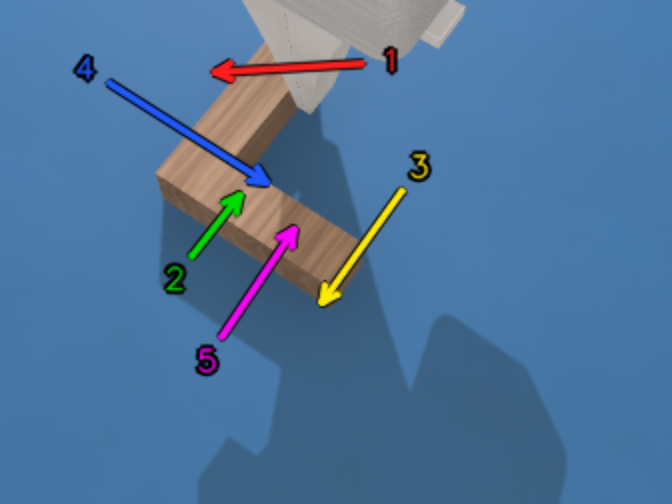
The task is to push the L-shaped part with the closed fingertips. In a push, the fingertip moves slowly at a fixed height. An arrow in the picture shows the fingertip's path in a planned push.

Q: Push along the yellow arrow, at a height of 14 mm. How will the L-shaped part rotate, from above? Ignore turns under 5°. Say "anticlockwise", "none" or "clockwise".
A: clockwise

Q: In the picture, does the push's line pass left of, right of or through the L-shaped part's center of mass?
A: Right of it

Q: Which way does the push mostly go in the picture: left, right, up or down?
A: down
